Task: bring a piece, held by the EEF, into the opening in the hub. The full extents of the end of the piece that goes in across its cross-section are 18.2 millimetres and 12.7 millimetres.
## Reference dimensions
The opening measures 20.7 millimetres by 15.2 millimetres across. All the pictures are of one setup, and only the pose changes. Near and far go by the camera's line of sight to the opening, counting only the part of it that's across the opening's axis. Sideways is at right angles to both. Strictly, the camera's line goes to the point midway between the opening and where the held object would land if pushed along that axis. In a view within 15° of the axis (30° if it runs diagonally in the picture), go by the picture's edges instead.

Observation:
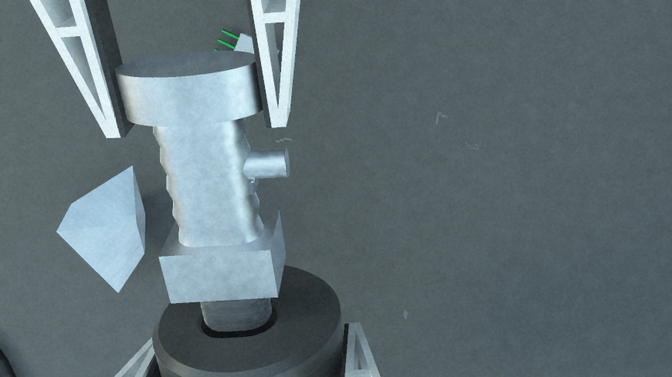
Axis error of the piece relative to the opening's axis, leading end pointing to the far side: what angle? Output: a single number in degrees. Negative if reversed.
0

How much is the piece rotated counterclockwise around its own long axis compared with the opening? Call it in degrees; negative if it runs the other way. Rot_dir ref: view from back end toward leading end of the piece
0

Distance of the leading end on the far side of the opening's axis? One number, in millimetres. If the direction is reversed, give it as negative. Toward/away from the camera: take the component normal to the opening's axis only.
0.0

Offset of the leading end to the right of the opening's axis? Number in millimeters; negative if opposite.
0.0

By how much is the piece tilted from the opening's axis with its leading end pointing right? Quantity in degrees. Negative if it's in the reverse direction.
0
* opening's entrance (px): x=238, y=317
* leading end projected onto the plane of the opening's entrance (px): x=238, y=317
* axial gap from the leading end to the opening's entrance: 0.2 mm

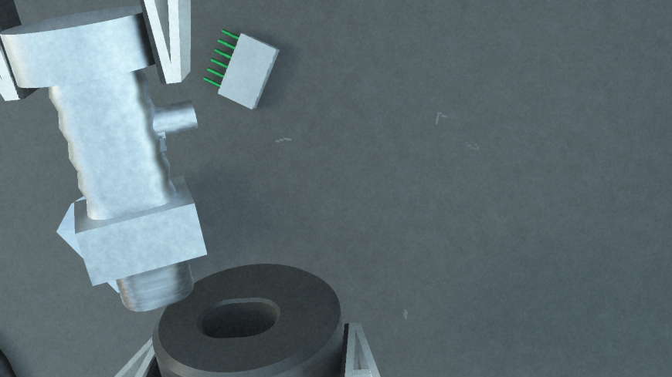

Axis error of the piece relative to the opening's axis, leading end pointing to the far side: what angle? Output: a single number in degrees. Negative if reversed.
-4

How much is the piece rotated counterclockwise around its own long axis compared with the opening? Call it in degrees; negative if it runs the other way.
22

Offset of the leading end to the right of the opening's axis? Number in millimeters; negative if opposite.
-18.3

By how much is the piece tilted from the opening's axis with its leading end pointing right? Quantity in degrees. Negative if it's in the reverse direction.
1
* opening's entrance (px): x=238, y=317
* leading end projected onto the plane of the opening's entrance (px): x=169, y=330
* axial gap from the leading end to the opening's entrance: 11.6 mm

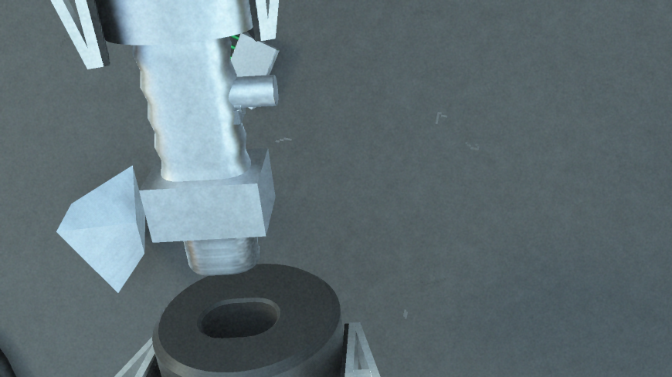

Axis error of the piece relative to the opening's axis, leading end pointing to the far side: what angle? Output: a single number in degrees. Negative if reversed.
0

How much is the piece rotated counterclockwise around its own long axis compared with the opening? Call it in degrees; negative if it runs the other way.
0

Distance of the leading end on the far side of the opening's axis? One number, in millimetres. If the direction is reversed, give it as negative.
-0.5

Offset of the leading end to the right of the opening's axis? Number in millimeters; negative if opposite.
-0.5

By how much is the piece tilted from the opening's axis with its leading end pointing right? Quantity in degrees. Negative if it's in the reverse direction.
0
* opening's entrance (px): x=238, y=317
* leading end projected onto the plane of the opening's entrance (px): x=237, y=318
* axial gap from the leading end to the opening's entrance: 18.6 mm

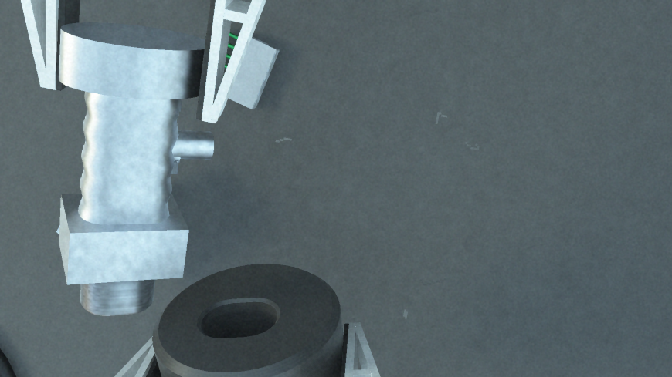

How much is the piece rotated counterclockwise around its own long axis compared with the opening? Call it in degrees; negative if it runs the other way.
26

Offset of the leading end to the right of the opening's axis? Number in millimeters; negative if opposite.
-29.0

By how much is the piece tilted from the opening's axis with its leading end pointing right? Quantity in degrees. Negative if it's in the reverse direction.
-17
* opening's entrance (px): x=238, y=317
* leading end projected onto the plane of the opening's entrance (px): x=125, y=329
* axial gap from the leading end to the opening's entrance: 9.5 mm

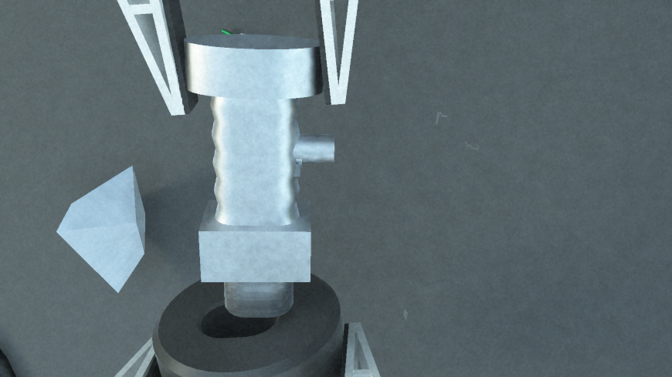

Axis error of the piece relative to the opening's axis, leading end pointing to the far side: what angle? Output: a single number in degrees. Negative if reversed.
-4

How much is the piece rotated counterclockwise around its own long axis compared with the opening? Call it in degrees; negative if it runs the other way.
5

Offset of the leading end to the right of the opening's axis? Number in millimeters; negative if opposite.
5.9

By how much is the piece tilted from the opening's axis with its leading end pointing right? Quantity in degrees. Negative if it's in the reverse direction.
-8
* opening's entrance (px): x=238, y=317
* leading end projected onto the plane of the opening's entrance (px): x=260, y=312
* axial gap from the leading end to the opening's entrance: 2.4 mm

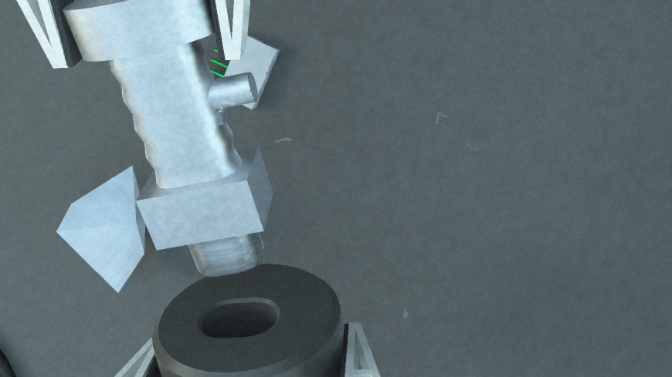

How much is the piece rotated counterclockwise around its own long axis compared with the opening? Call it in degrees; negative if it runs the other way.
0

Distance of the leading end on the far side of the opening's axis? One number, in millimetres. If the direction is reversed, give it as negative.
2.2

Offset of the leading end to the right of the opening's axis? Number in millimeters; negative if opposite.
1.2

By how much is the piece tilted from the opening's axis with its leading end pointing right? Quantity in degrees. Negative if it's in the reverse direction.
7
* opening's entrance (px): x=238, y=317
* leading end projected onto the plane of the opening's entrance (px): x=242, y=311
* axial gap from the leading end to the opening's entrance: 16.4 mm

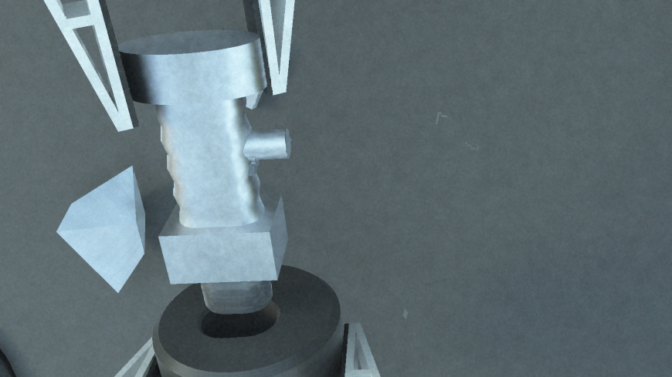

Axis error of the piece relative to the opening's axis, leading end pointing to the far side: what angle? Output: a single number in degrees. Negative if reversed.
0

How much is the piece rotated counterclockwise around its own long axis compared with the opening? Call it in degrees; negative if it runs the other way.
-2

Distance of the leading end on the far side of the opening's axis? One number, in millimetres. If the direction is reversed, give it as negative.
1.5

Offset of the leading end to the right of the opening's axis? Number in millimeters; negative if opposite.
1.1

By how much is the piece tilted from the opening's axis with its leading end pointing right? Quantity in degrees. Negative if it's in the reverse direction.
0
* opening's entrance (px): x=238, y=317
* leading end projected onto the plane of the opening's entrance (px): x=242, y=313
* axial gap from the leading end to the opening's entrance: 4.5 mm

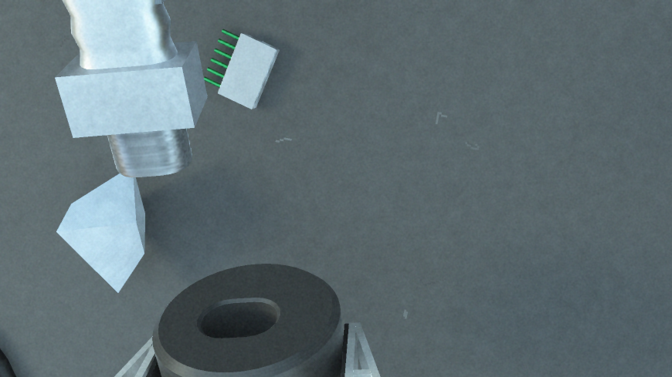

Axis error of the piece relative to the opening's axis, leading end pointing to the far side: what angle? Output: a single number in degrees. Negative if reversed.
0

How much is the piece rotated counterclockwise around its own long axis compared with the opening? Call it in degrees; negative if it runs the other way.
3

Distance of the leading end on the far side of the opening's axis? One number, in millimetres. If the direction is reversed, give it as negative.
6.9

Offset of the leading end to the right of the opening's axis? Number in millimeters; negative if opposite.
-11.8

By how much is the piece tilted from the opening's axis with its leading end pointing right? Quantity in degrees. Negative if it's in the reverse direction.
0
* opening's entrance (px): x=238, y=317
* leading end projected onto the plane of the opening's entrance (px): x=191, y=313
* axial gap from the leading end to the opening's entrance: 45.2 mm
